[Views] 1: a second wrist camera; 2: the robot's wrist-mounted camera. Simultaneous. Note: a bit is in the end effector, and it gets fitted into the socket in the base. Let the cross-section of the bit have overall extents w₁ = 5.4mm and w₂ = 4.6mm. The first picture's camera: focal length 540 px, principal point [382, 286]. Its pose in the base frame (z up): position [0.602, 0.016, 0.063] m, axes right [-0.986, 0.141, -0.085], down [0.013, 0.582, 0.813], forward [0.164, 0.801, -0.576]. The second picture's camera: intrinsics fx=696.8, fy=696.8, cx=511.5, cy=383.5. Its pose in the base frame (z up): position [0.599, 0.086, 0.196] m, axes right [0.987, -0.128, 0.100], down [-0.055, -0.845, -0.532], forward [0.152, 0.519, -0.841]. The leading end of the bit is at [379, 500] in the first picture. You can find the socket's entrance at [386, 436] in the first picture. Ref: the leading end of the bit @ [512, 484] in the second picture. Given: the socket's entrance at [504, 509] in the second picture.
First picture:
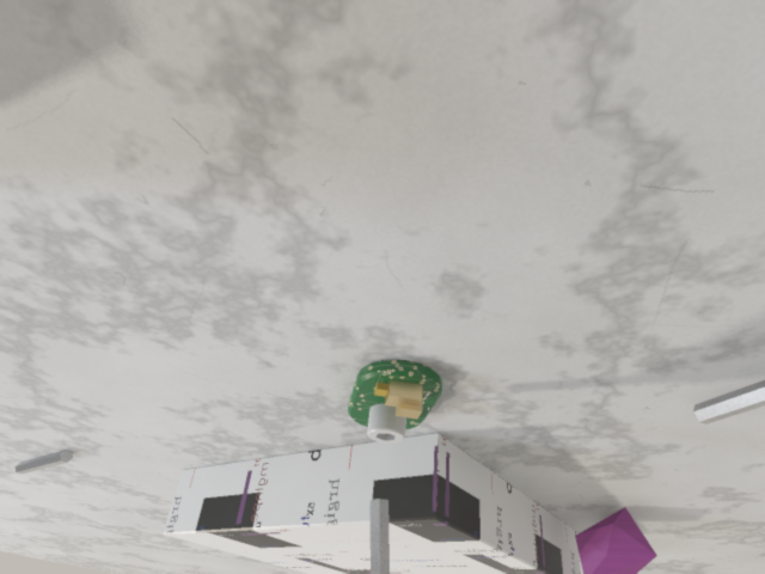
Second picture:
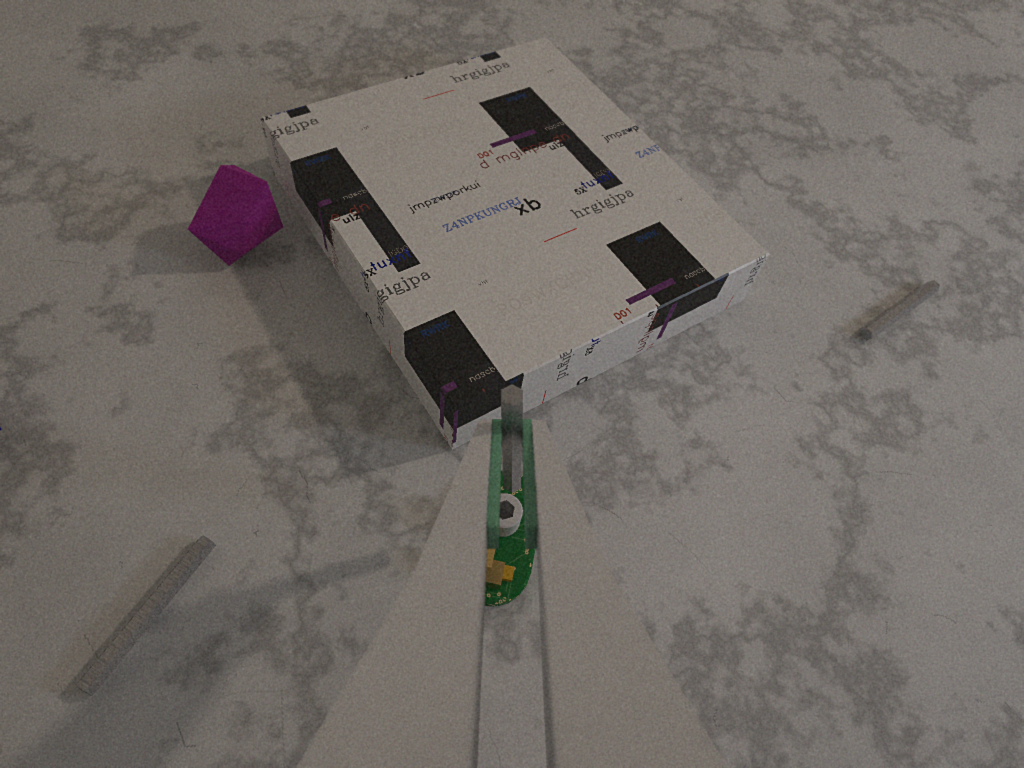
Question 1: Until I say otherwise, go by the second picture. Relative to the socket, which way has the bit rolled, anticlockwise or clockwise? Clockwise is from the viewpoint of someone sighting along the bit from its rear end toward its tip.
Anticlockwise
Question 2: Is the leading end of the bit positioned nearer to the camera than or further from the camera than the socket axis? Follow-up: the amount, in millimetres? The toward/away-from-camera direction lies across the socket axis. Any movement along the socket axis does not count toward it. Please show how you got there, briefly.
The second picture: tip at [512, 484], socket at [504, 509]
The first picture: tip at [379, 500], socket at [386, 436]
Let g be the gap along the axis, d the offset away from the second picture's camera, and s the offset to the right in the second picture
s ≈ 0.3 mm
In the second picture it looks 6.9 mm out along the axis: 0.38 g + 0.92 d = 6.9
In the first picture it looks 15.8 mm out along the axis: 0.94 g + 0.33 d - 0.06 s = 15.8
Solving: g = 16.6 mm, d = 0.6 mm
So: Further, 0.6 mm
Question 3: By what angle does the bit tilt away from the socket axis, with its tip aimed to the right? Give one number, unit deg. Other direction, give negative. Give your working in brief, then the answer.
Tip at [512, 484]
30 mm back along its center line: [512, 427]
If it were straight, that would be at [525, 429]
The difference has a component of 13.3 px to the left
At about 4.44 px/mm, that's 13.3 / 4.44 = 3.0 mm
Its rear end leans asin(3.0 / 30) = 6° that way, so its tip points to the right
So: 6
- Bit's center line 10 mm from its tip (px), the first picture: [379, 543]
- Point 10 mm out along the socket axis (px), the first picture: [383, 474]
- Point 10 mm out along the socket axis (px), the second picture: [508, 495]
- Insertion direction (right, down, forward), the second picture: [-0.10, 0.53, 0.84]
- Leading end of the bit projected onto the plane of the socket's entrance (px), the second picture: [506, 508]
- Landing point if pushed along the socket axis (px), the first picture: [384, 437]
